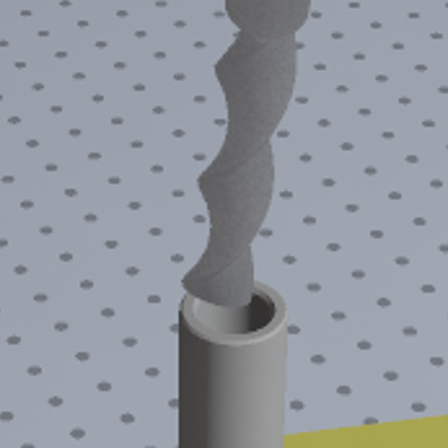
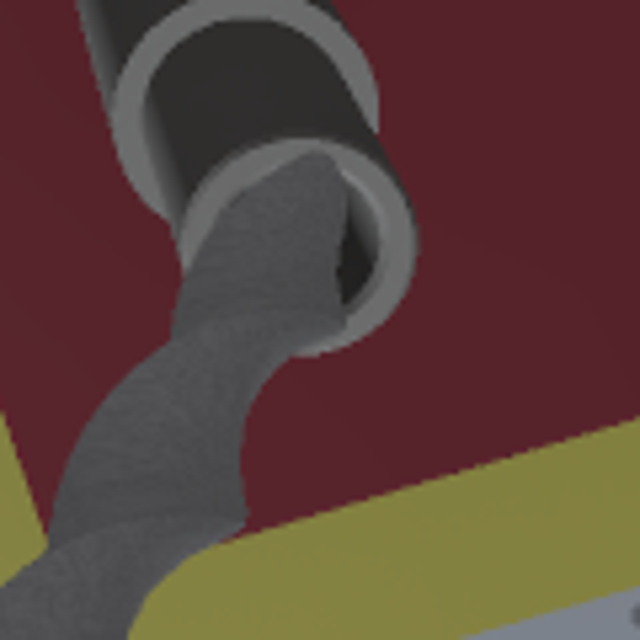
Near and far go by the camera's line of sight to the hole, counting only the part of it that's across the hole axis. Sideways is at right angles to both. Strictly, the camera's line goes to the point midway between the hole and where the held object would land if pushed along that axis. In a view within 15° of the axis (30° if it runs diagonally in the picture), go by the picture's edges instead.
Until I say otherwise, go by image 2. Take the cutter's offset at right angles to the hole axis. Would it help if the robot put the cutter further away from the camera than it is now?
Yes
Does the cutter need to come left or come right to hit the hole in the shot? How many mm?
Left, 1.1 mm
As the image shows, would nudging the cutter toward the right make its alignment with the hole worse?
Yes
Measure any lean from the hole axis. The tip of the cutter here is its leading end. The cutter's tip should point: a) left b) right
a
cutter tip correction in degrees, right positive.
-21
